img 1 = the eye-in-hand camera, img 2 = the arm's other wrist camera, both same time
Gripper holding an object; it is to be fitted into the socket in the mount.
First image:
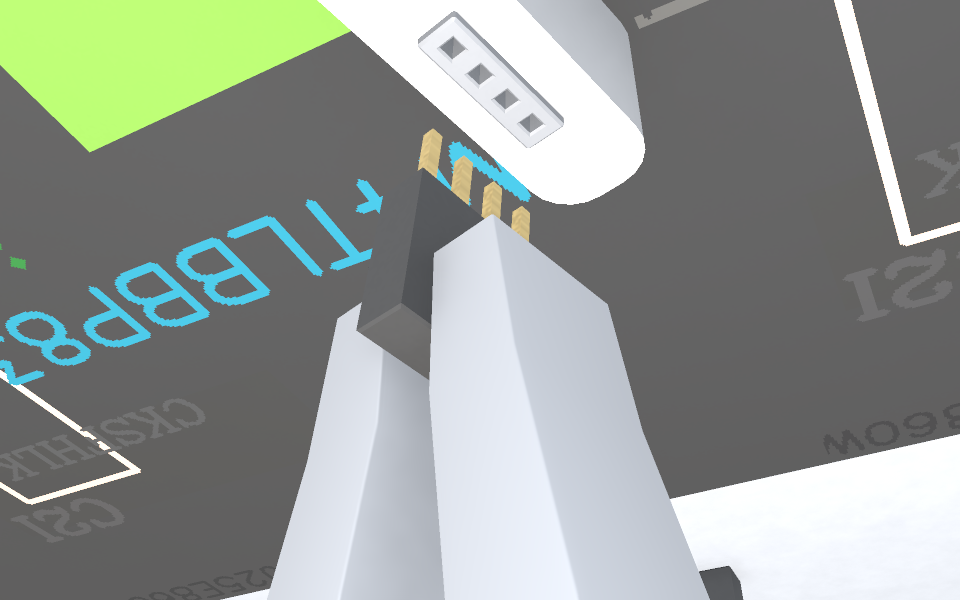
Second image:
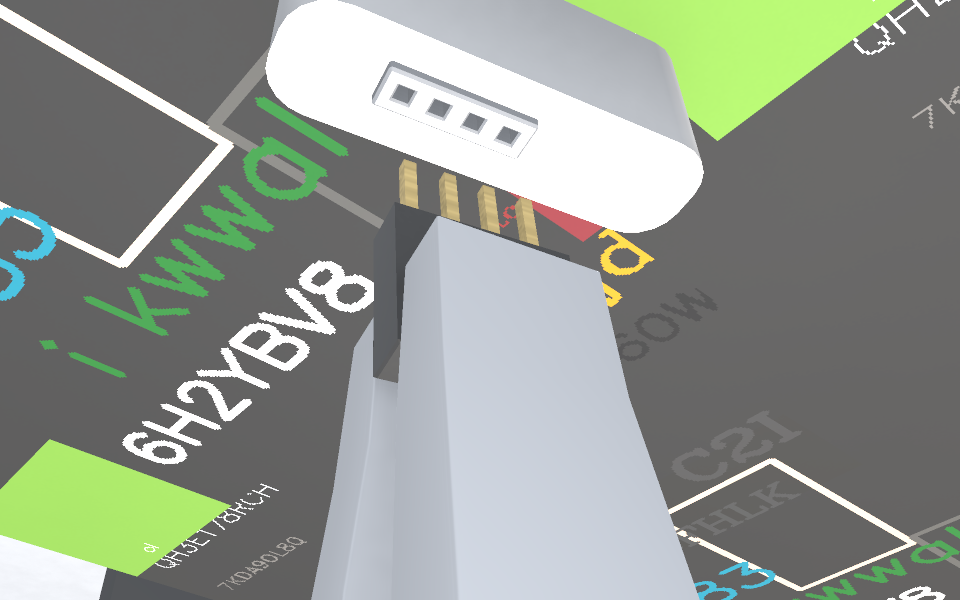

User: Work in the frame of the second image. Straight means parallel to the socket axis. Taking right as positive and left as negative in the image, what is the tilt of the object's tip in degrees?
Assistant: -2°

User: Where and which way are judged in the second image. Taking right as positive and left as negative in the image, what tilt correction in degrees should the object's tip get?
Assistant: 2°

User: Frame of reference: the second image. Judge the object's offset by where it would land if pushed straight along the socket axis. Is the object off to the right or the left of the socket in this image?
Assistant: The right

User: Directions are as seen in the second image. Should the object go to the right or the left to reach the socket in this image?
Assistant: The left

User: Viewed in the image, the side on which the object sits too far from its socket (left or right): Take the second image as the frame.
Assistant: Right

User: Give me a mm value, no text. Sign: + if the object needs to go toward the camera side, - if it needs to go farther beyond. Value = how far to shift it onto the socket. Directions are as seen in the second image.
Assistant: -1.7

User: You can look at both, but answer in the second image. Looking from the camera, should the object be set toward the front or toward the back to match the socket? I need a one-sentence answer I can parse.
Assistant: It should be set toward the back.
